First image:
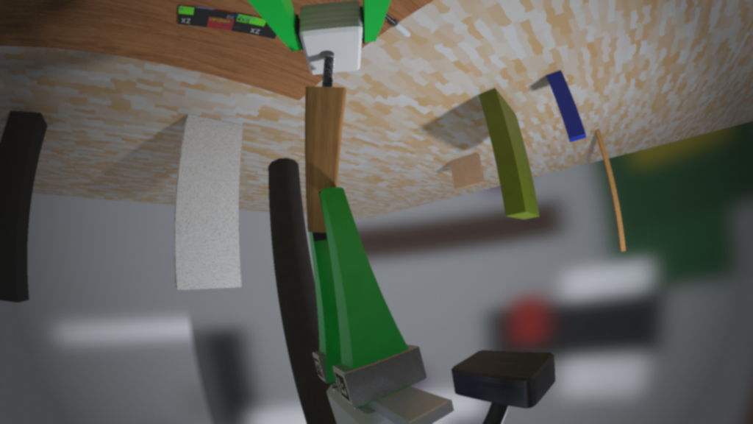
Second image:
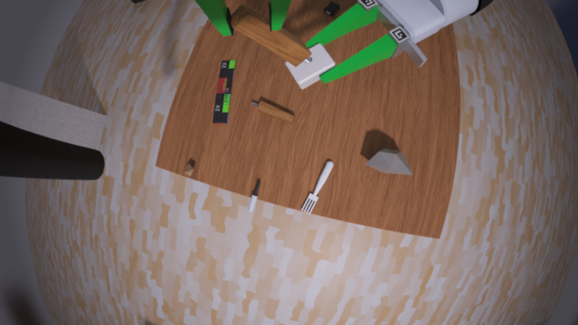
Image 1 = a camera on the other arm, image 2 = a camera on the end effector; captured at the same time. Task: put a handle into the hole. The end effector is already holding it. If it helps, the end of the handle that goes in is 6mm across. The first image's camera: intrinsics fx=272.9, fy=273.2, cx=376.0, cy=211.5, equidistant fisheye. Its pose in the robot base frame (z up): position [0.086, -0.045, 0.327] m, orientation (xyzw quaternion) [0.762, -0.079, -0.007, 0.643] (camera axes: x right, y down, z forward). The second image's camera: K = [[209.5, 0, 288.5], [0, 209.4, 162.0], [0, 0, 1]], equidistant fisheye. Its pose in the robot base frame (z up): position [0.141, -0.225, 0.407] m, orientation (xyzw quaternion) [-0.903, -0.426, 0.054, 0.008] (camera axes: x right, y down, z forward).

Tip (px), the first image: [329, 56]
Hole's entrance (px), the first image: [326, 54]
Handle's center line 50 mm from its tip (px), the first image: [323, 148]
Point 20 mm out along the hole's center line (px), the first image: [327, 86]
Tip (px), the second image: [308, 60]
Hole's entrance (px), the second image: [308, 59]
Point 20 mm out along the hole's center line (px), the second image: [305, 49]
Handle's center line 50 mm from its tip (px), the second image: [278, 40]
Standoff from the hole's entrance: 1.1 mm
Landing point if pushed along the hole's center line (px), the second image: [308, 60]
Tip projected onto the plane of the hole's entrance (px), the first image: [329, 55]
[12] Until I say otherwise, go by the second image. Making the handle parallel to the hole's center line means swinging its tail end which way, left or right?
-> Right
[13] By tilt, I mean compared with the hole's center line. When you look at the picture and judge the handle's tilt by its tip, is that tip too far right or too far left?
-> The tip is too far right.
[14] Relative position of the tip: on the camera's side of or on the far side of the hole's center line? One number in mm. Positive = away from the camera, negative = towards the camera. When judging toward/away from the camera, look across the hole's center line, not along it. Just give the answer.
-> -1.9
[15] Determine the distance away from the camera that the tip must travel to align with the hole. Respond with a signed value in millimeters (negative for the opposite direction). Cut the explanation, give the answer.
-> 1.9
